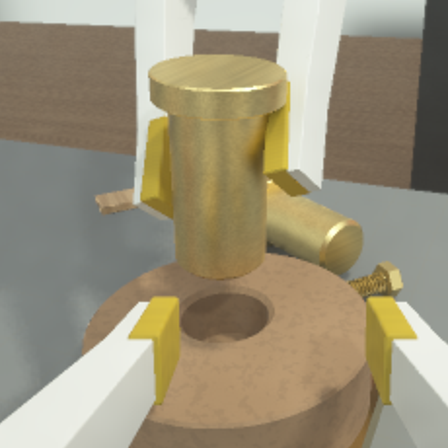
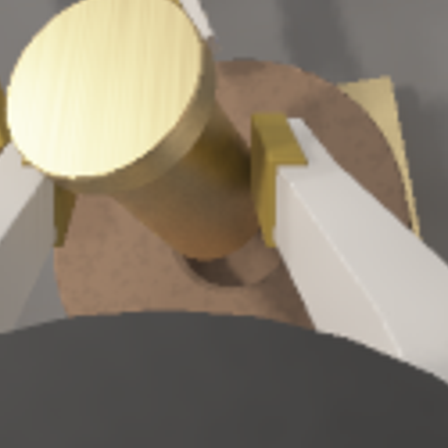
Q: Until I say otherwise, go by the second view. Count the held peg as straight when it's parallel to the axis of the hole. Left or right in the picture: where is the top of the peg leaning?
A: Left
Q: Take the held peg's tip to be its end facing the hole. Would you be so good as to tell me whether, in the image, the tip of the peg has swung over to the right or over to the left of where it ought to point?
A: It has swung 4° over to the right.
